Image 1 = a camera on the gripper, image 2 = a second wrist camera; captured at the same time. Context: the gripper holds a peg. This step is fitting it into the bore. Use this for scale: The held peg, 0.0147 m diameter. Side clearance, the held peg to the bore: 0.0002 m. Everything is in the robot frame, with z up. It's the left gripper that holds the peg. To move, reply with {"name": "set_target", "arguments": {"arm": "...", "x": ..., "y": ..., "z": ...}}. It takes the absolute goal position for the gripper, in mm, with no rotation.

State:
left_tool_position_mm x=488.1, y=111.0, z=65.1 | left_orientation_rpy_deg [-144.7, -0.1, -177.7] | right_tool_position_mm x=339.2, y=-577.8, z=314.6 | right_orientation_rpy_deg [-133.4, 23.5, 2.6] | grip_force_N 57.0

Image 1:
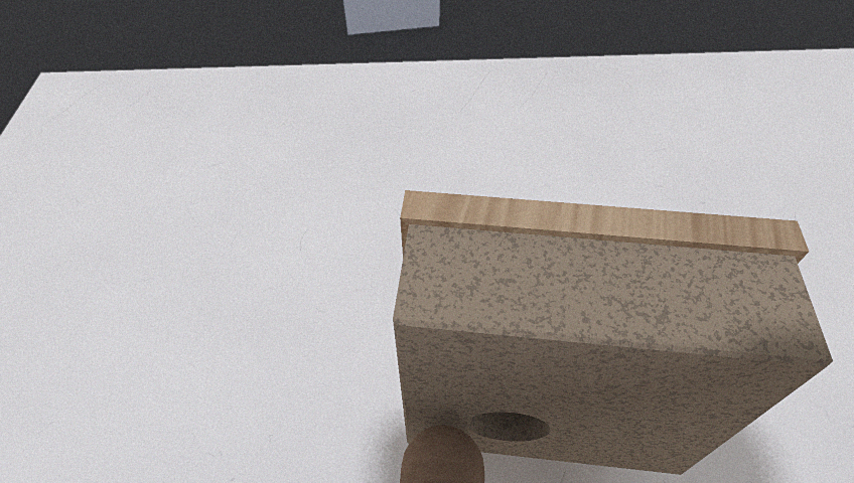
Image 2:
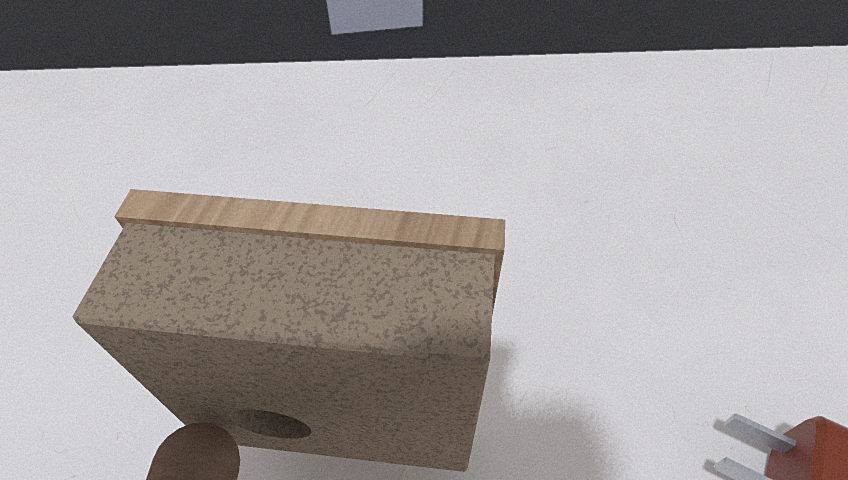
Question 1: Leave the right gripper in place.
{"name": "set_target", "arguments": {"arm": "right", "x": 339.2, "y": -577.8, "z": 314.6}}
